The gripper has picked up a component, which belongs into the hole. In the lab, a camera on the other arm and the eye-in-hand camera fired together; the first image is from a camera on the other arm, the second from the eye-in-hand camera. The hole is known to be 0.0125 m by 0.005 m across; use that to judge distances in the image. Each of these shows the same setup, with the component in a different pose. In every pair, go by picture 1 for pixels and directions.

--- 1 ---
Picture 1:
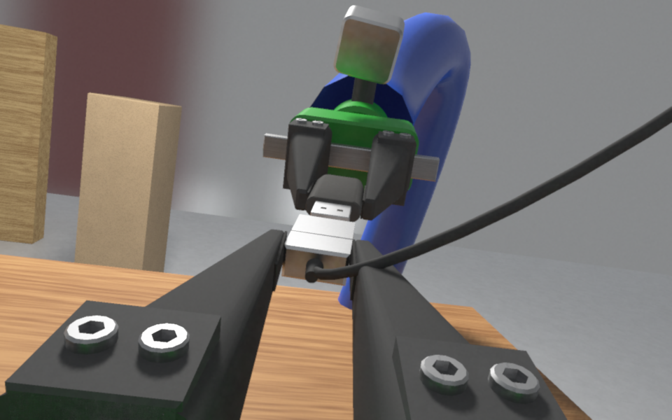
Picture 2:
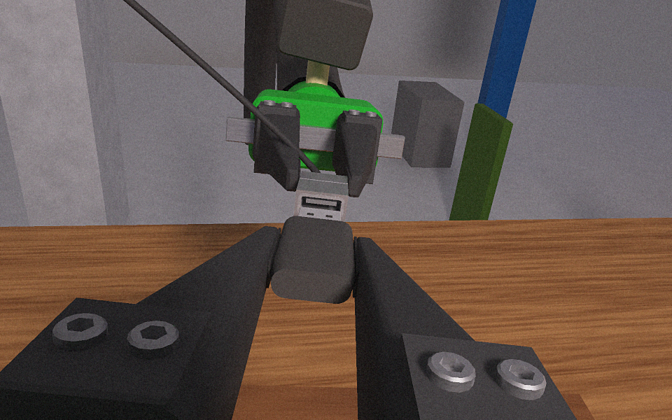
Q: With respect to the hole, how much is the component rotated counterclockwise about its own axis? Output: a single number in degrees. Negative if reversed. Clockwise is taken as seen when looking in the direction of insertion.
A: 0
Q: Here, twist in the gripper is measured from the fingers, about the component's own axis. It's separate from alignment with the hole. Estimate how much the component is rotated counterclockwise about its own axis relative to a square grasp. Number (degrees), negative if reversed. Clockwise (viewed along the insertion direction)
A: 0
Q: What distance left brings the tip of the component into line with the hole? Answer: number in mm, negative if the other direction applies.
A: 0.0
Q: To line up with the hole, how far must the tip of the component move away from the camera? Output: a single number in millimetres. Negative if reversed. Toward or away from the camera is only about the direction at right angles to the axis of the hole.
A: 0.0
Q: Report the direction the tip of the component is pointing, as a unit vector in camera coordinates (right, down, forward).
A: [-0.09, 0.31, -0.95]

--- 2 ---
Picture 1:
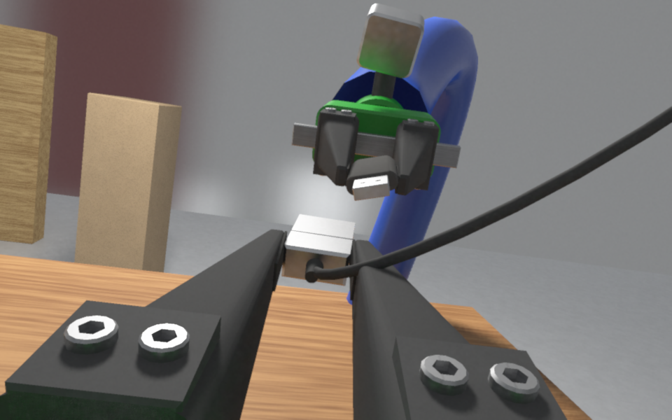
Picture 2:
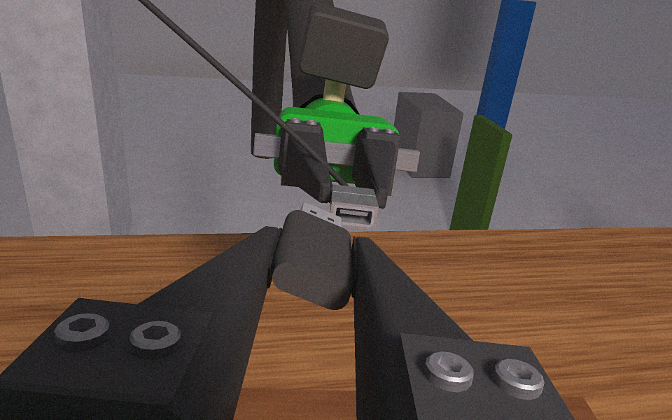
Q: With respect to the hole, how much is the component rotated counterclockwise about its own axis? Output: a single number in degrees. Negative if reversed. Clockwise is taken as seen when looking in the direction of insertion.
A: -17
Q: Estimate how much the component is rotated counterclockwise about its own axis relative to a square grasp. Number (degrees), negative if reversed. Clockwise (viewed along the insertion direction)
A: -17
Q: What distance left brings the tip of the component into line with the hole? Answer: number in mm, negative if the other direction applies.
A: 11.2
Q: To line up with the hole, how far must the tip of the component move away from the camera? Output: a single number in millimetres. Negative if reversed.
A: 7.7
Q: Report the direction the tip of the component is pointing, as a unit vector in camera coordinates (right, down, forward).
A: [-0.09, 0.29, -0.95]
